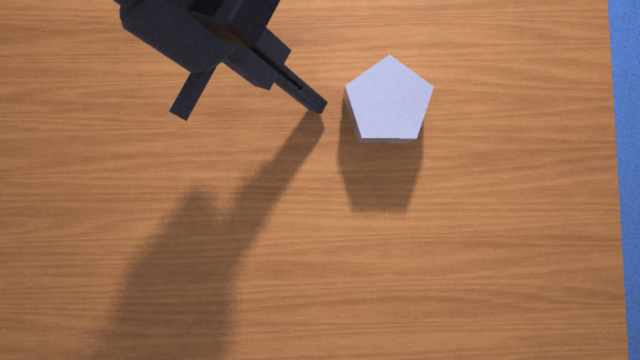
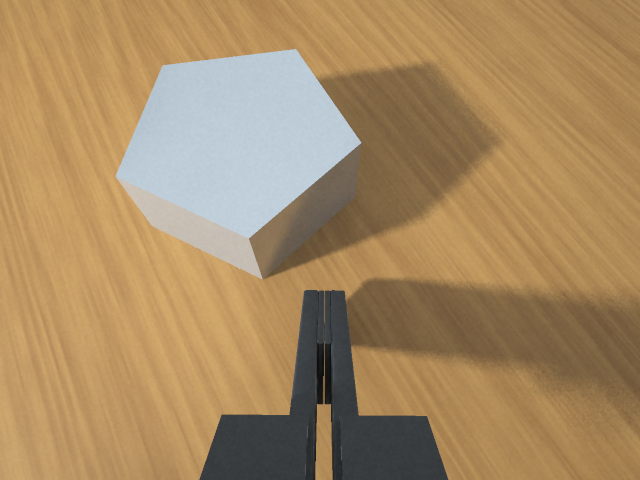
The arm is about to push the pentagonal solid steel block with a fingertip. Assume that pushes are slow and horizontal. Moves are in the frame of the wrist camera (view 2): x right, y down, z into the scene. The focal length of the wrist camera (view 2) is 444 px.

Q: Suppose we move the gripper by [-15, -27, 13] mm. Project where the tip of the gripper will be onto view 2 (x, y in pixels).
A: [277, 227]

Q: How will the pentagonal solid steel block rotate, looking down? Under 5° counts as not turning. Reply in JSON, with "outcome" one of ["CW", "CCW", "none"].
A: {"outcome": "none"}
